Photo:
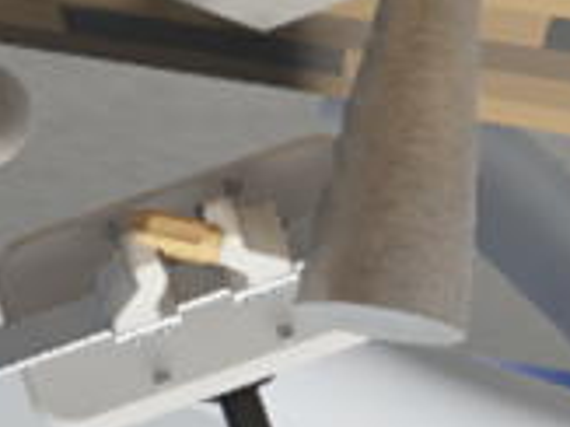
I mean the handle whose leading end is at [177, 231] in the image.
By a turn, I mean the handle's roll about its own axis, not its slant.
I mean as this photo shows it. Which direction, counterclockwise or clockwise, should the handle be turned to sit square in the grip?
Counterclockwise
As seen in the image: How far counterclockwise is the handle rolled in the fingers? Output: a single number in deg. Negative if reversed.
-31.8
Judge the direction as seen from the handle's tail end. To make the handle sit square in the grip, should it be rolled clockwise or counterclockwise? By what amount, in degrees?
Clockwise, 31.8°
